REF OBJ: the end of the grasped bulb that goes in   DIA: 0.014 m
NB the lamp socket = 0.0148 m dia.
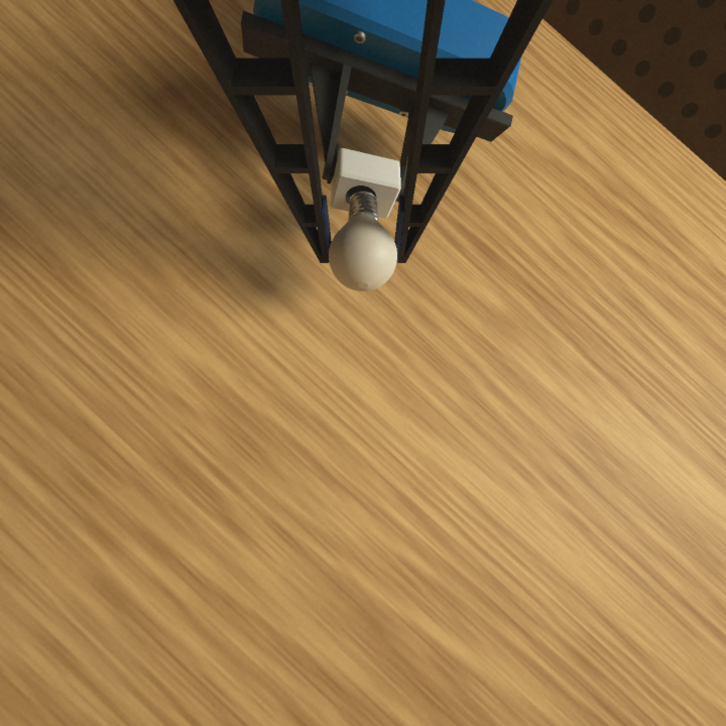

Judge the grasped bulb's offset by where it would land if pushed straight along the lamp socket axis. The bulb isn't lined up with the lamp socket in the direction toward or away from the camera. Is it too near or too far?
Too far
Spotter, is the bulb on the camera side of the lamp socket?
No
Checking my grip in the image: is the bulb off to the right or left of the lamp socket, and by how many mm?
Right, 1 mm
